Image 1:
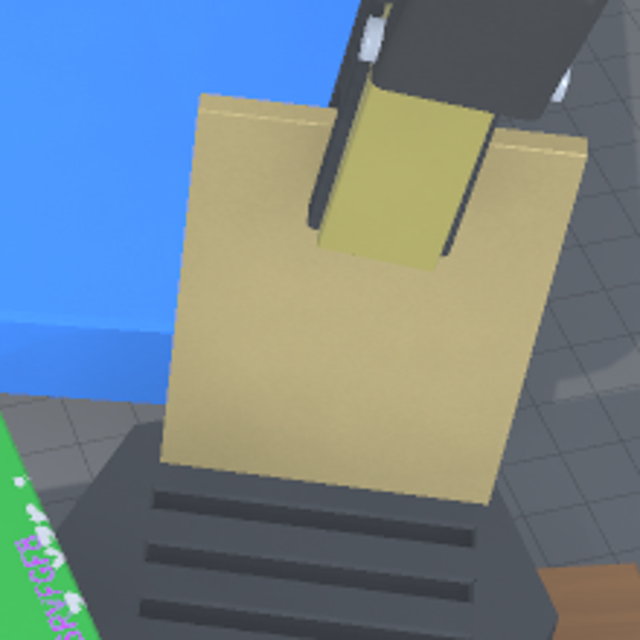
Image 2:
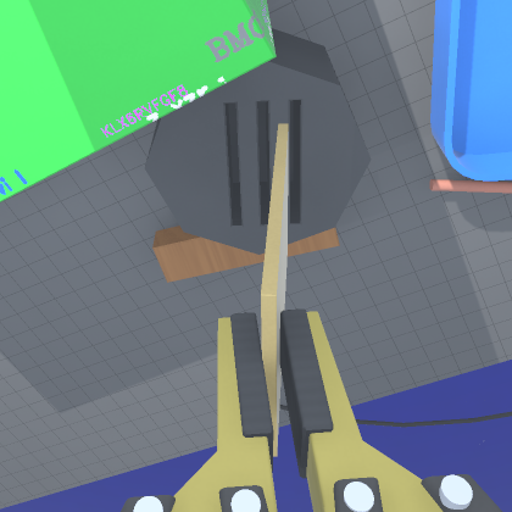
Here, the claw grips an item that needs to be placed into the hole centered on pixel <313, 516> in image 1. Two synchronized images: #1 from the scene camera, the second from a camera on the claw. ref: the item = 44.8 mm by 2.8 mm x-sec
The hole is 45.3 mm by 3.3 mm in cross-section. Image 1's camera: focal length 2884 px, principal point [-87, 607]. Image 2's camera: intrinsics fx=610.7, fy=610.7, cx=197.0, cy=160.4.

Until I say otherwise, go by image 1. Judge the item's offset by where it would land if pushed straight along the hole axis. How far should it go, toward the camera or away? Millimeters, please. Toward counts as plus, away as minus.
-5 mm
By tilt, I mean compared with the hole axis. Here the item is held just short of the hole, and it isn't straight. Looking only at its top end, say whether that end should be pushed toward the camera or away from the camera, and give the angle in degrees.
Away from the camera, 5.9°
